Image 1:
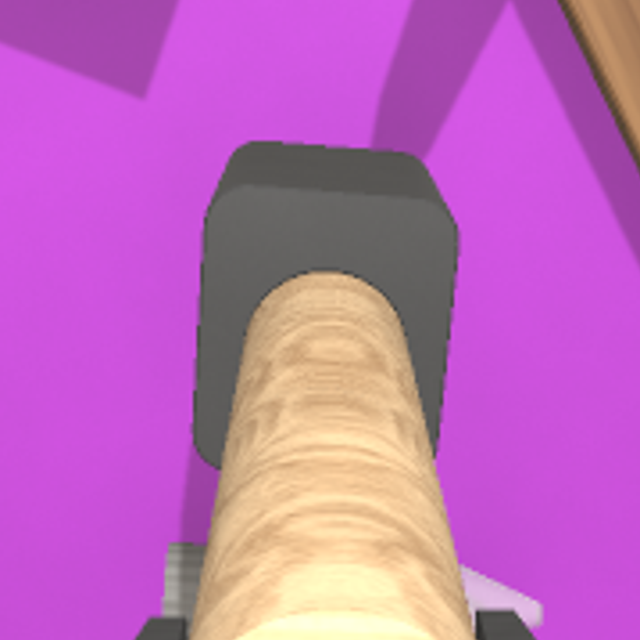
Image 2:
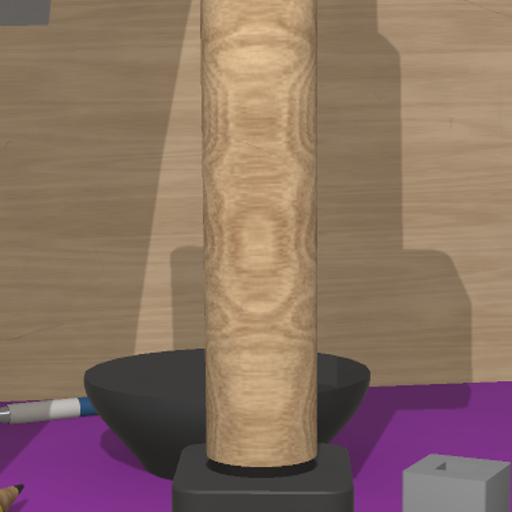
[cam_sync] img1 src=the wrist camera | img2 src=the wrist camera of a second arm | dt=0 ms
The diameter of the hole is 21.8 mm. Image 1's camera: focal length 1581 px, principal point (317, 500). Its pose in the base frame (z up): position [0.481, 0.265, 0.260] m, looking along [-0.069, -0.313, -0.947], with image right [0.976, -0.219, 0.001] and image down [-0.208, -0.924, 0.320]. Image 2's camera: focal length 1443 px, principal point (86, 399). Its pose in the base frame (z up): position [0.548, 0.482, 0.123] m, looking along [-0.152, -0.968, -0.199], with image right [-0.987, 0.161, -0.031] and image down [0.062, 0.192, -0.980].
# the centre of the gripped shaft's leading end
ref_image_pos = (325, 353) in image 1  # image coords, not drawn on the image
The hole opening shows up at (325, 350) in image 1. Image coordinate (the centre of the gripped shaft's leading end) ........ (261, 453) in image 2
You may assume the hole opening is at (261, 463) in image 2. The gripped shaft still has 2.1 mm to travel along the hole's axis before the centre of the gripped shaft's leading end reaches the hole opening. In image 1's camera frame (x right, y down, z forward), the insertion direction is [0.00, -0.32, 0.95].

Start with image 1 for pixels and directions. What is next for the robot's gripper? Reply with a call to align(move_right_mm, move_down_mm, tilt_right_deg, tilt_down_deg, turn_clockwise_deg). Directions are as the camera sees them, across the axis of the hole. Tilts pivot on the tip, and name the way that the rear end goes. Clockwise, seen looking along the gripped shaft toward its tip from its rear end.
align(0.0, 0.1, 0, 0, 0)

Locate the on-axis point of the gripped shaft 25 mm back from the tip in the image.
(326, 403)

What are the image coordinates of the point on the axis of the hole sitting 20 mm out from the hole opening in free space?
(326, 389)

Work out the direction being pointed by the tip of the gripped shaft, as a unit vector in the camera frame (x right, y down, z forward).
[0.00, -0.32, 0.95]

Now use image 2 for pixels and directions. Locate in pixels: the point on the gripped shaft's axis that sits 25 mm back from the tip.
(260, 326)

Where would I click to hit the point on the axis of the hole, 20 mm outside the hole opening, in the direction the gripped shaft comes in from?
(260, 363)

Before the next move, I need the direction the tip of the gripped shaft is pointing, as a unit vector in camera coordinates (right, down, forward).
[0.03, 0.98, 0.20]

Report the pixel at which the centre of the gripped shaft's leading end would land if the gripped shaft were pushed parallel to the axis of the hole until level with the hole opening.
(261, 464)

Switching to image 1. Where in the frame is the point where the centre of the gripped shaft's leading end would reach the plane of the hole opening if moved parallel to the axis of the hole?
(325, 349)

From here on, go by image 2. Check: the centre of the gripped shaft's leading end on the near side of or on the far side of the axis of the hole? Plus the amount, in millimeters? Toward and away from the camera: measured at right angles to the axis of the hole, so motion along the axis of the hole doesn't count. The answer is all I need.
0.1 mm to the near side
